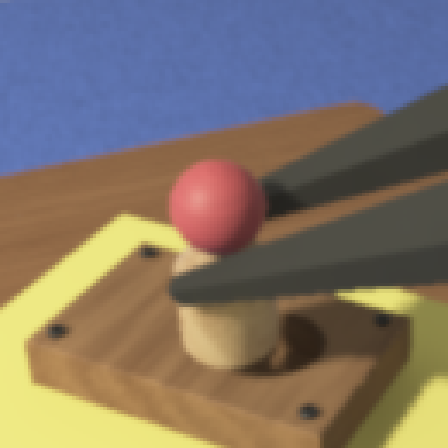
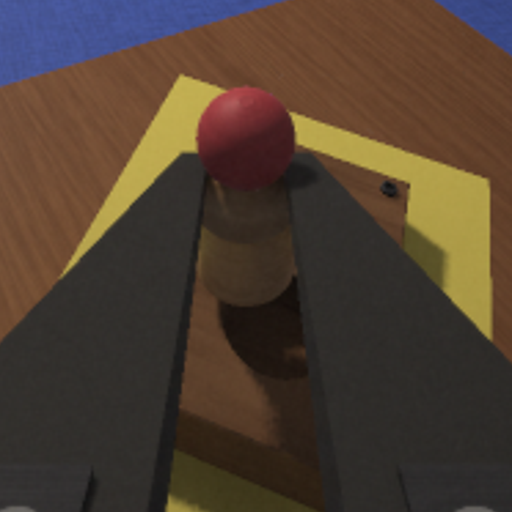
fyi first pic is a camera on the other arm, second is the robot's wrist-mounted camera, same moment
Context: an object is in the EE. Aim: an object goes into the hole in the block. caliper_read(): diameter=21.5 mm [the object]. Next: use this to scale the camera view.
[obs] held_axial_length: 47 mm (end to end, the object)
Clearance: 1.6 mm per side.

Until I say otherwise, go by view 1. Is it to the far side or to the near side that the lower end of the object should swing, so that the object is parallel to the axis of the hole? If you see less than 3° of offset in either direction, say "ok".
Near side
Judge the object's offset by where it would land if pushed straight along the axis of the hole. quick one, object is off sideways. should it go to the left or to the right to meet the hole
to the right
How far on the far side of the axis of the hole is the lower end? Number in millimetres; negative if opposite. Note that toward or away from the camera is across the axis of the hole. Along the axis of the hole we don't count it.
-6.3
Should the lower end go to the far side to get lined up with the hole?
Yes
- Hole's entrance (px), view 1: [273, 342]
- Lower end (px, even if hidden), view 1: [231, 333]
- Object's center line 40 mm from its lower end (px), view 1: [217, 196]
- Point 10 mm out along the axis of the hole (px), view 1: [272, 307]
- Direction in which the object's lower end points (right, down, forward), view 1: [-0.03, 0.70, 0.71]
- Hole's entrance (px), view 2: [278, 320]
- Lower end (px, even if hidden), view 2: [245, 260]
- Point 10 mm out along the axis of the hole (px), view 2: [288, 290]
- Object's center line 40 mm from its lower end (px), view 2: [245, 126]
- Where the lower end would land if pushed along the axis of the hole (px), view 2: [239, 284]
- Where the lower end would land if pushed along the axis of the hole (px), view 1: [233, 361]
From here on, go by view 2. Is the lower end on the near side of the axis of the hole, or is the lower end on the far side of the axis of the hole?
Far side
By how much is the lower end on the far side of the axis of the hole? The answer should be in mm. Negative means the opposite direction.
4.8
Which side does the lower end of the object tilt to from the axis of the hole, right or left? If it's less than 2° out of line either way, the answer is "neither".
Right
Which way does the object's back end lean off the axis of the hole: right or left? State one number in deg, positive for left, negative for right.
9
